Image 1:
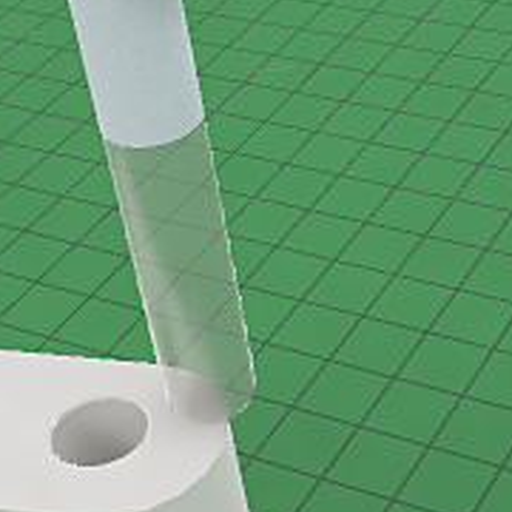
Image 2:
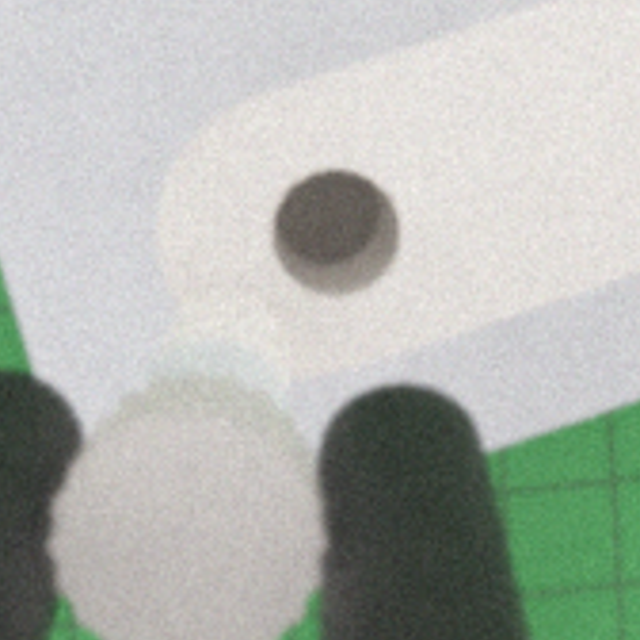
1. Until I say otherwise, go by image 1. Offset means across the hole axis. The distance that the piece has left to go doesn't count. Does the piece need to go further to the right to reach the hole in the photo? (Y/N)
N
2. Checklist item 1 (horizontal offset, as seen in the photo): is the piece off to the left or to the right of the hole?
Right
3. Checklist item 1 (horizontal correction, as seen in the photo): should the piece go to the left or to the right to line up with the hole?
Left
